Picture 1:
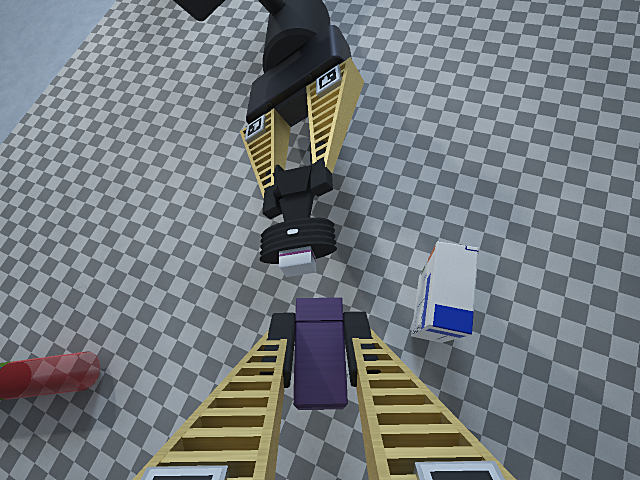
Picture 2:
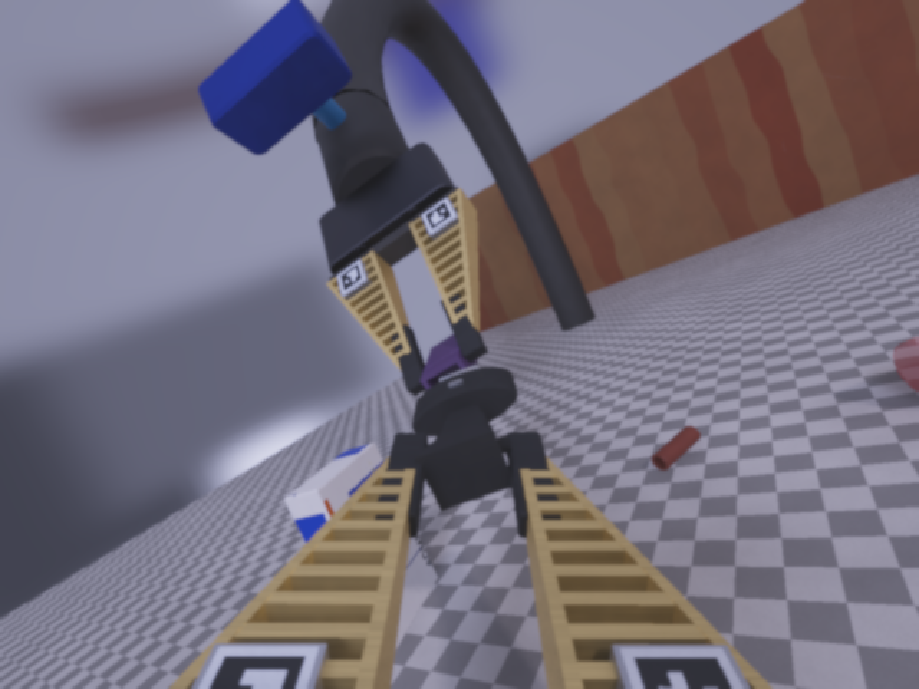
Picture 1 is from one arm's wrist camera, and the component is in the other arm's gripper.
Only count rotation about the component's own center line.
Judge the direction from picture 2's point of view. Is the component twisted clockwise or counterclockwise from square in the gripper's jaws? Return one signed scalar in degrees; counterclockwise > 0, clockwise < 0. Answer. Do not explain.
21
